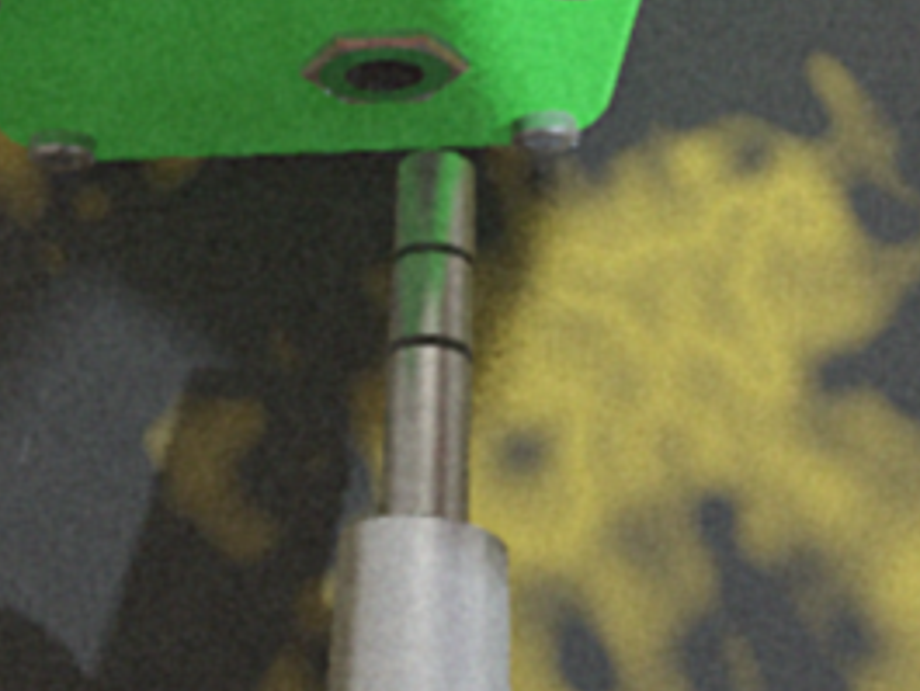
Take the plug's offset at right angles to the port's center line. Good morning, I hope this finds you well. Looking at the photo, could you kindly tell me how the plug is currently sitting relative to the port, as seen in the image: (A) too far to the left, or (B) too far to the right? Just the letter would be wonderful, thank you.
B
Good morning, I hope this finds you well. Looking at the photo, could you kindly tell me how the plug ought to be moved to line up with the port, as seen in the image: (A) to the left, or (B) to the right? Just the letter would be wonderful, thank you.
A
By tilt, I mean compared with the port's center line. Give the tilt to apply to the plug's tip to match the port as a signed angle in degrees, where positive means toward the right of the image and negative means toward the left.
-4.7°
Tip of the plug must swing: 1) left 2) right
1
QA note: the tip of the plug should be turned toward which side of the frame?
Left
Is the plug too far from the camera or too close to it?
Too far from the camera, by 9.6 mm.
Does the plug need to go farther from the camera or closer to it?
Closer to the camera, by 9.6 mm.
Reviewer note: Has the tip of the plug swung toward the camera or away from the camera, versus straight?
The tip has swung 12.0° away from the camera.
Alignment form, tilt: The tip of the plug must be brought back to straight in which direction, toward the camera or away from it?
The tip must be brought back 12.0° toward the camera.
